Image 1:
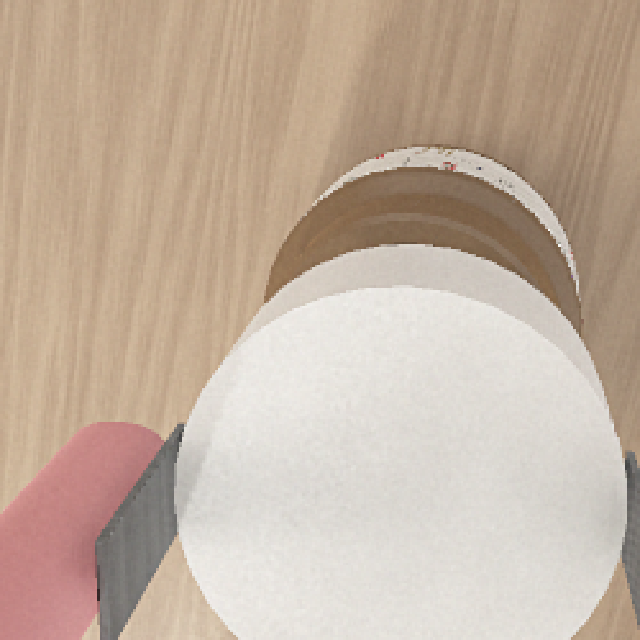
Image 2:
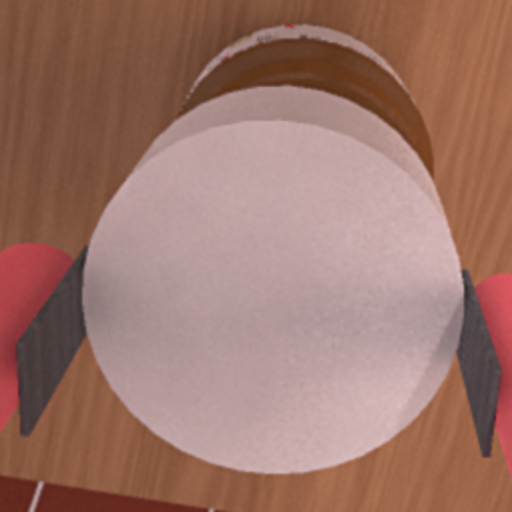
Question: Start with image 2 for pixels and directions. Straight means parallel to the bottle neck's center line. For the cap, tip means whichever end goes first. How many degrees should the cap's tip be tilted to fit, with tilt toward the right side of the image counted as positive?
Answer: -2.4°

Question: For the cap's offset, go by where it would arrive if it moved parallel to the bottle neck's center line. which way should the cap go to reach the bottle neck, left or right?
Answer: right

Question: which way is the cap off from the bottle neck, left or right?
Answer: left

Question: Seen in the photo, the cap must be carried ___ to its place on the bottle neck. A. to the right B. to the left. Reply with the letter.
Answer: A
